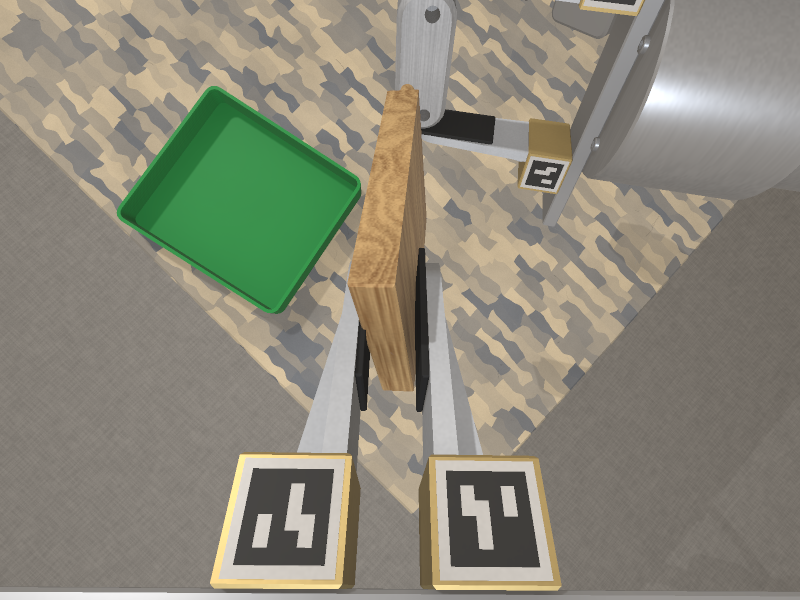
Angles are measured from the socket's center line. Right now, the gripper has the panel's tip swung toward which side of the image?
Right
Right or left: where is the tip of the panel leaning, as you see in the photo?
right
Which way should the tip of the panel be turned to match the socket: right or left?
Left
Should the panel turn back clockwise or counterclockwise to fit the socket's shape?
clockwise
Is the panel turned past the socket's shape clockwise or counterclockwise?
counterclockwise
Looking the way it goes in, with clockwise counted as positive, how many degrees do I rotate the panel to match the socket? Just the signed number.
+8
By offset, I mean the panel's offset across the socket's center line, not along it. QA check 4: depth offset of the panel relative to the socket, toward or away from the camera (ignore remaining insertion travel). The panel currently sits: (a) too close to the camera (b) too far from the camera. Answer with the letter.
b
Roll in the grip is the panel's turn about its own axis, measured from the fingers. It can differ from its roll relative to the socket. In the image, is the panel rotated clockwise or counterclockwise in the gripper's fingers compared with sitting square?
counterclockwise
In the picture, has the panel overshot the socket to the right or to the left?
It has overshot to the left.
